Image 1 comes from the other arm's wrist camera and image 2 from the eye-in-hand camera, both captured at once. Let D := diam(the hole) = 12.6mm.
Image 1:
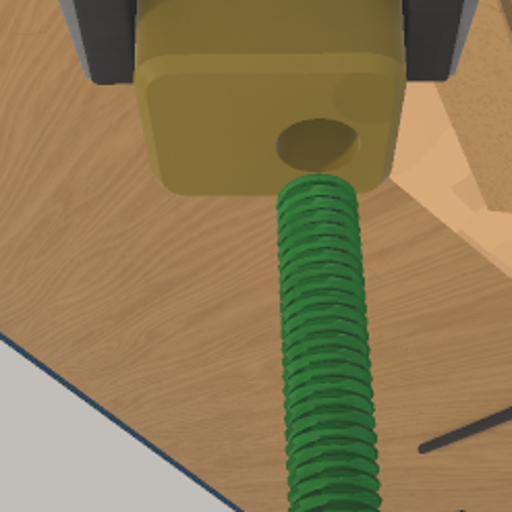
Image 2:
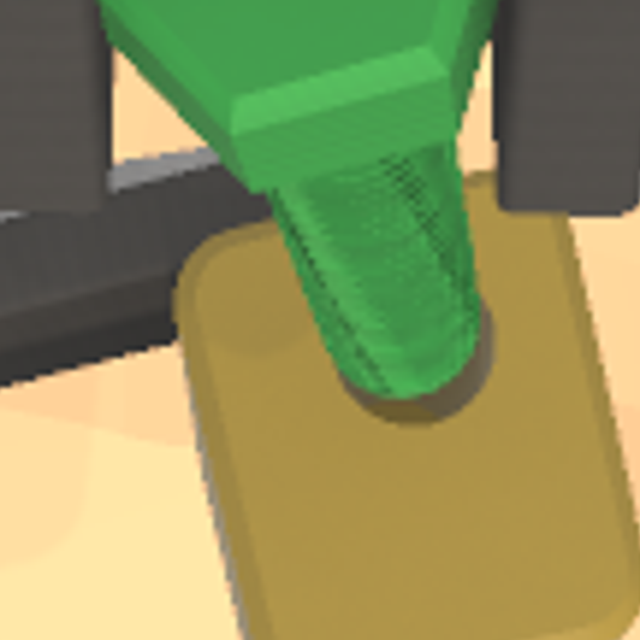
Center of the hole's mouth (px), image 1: (318, 146)
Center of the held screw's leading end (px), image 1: (316, 199)
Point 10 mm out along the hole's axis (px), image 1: (320, 204)
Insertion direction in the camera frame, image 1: [-0.02, -0.95, 0.31]
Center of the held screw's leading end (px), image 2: (401, 318)
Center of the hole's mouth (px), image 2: (413, 342)
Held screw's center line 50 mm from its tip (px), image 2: (340, 87)
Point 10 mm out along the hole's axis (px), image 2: (418, 307)
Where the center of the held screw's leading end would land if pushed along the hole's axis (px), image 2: (396, 353)
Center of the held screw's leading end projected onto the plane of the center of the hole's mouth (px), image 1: (314, 140)
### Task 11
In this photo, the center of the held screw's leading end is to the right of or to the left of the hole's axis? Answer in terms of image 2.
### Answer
Left
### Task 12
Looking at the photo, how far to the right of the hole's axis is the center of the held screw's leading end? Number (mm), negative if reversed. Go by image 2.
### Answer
-1
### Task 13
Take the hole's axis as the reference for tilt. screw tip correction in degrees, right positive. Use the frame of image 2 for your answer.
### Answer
-6
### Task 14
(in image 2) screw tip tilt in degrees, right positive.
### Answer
6
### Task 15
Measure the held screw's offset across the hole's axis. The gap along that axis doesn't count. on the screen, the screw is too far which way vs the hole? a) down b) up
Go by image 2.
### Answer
a
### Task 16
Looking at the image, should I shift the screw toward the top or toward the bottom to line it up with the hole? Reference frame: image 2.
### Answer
Shift it toward the top of the image.
